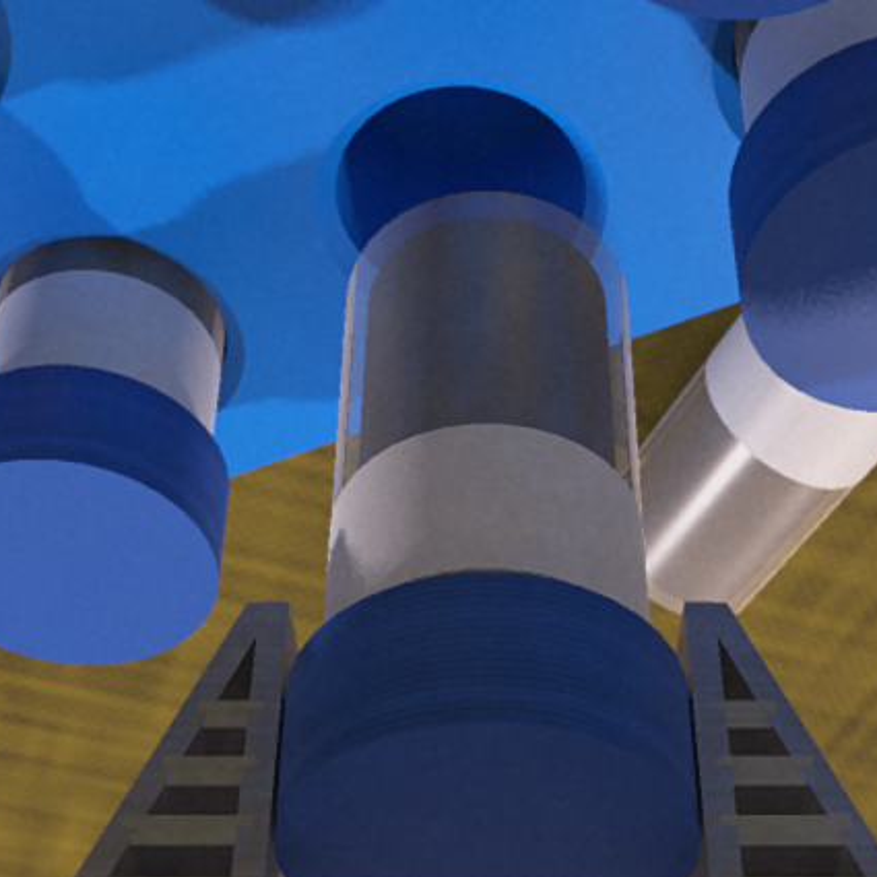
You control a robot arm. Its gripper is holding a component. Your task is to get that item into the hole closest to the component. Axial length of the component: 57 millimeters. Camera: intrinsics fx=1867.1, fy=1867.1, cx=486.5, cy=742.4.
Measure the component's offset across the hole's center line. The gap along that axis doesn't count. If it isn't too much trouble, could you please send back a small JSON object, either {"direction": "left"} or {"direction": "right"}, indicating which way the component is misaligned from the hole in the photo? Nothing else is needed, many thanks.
{"direction": "right"}
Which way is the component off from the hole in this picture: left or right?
right
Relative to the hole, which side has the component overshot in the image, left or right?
Right
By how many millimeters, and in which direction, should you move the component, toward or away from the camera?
9.1 mm away from the camera
